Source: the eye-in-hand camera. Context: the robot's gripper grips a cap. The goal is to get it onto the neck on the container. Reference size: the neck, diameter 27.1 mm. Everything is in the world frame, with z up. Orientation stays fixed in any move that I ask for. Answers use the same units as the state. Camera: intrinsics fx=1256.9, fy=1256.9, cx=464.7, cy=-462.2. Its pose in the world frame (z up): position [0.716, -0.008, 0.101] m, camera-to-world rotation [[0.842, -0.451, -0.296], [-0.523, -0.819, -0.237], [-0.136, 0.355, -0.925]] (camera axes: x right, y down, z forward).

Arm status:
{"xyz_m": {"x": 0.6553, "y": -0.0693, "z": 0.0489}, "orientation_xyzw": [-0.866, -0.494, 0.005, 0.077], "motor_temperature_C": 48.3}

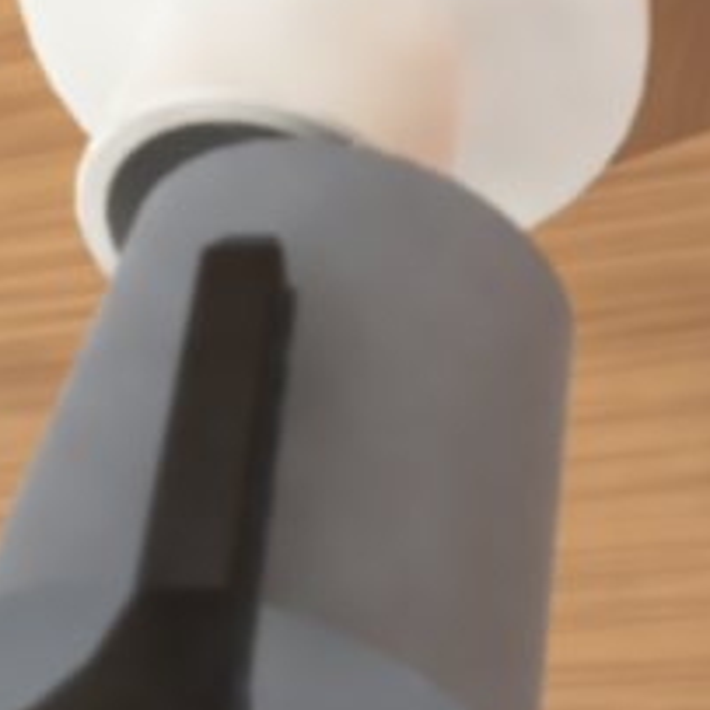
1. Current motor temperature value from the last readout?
48.3 C
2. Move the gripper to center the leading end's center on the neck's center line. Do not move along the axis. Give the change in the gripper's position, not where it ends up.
{"x": -0.0047, "y": 0.0066, "z": 0.0000}
